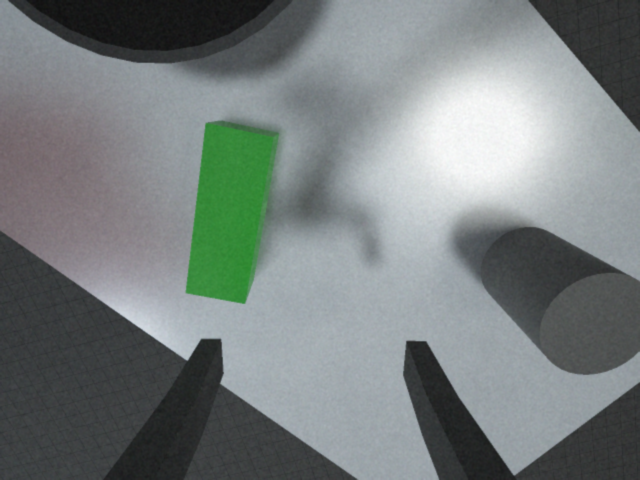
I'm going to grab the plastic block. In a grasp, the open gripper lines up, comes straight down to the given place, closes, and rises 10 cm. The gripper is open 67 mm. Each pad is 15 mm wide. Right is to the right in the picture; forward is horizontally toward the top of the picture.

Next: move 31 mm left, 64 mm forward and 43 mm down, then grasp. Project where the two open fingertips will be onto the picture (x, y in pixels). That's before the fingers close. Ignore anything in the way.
[159, 164] and [319, 167]

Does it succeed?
Yes.

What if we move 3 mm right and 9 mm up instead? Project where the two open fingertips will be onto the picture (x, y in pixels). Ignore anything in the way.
[226, 371] and [419, 373]

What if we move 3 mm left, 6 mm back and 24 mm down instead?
[228, 334] and [384, 336]

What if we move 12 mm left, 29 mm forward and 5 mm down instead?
[184, 278] and [372, 280]

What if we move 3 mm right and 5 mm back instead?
[232, 369] and [411, 370]
